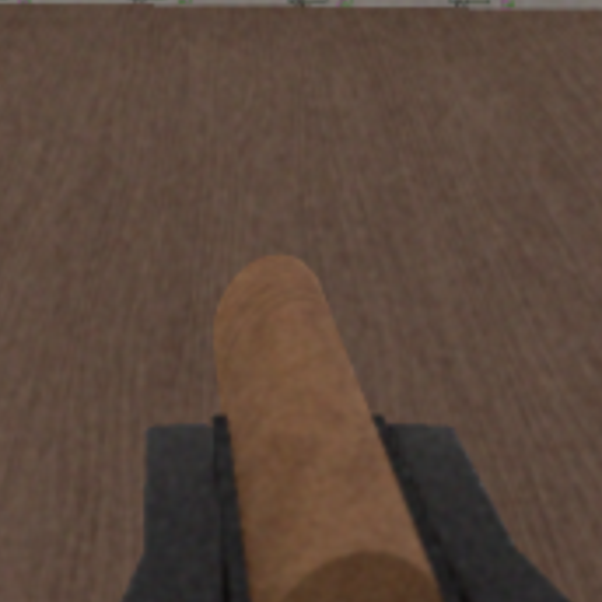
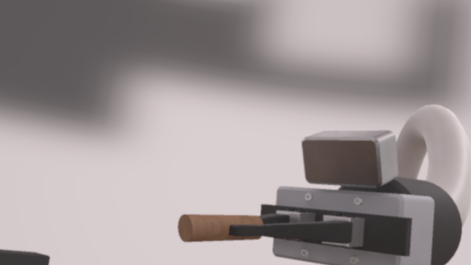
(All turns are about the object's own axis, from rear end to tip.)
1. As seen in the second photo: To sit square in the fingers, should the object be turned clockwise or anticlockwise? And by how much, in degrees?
15° clockwise

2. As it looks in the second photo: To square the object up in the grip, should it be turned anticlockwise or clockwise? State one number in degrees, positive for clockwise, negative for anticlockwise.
15
